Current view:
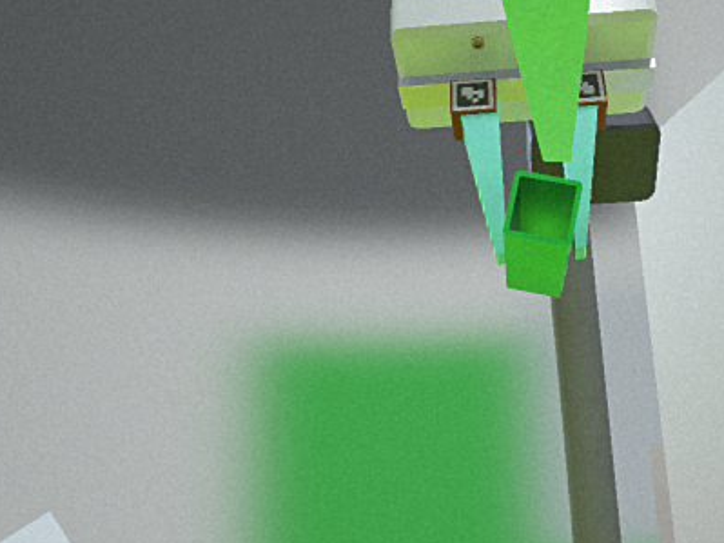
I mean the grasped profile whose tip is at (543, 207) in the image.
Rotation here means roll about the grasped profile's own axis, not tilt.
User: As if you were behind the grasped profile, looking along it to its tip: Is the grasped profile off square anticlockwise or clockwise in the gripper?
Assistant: Anticlockwise
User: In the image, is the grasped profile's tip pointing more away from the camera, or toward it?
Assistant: Toward
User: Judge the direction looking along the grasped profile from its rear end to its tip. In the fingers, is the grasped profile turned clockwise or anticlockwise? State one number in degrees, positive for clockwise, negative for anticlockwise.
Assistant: -15
